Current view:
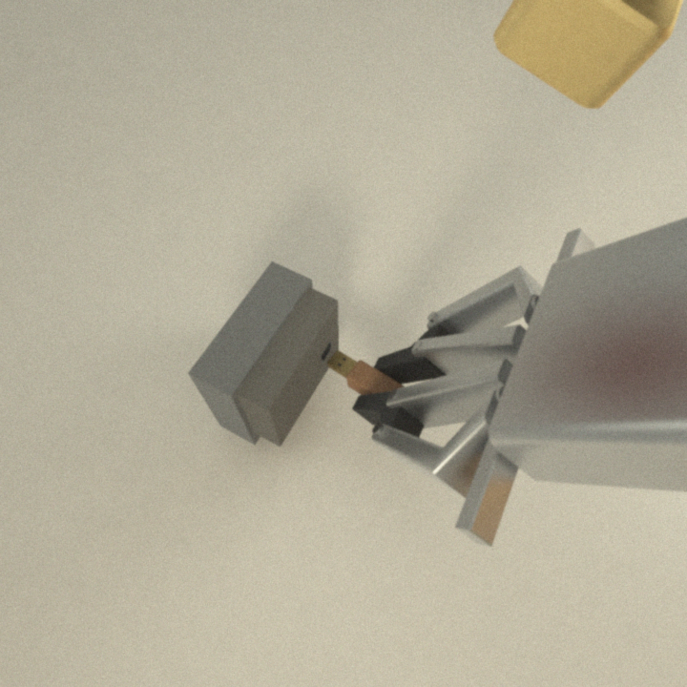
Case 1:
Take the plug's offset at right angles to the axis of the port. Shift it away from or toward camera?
Toward
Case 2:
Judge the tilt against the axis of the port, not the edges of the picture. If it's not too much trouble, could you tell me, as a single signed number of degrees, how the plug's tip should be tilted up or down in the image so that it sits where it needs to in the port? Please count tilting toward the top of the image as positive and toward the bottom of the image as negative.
-5°
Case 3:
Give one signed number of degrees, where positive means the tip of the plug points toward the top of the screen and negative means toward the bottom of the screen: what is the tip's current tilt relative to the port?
5
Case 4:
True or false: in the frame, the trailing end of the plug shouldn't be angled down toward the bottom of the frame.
True
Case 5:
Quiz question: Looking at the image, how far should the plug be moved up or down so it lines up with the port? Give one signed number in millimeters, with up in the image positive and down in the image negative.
+2 mm
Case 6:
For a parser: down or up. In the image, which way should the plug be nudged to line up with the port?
up
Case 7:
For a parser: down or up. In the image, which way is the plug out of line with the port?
down
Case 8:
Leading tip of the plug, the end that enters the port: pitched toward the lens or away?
Away
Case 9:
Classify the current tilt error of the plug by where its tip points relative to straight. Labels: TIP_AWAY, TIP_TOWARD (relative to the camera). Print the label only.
TIP_AWAY
